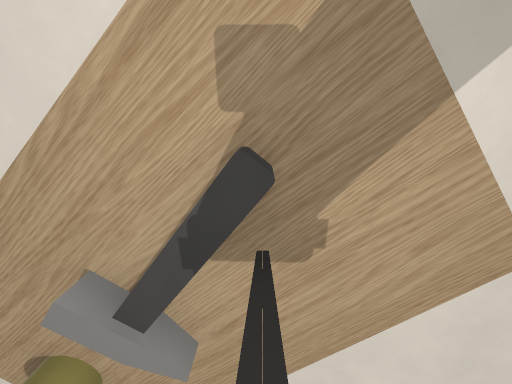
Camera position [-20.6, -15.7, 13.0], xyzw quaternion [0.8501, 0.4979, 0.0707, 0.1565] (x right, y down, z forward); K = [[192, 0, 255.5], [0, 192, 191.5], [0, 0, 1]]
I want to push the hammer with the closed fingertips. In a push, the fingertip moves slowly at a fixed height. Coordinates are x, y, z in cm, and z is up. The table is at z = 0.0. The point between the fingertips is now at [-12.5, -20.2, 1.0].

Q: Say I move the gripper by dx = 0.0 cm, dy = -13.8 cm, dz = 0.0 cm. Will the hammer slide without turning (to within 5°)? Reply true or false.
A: false

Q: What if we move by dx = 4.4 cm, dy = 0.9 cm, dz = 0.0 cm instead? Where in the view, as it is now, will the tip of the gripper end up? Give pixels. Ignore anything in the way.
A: [298, 289]
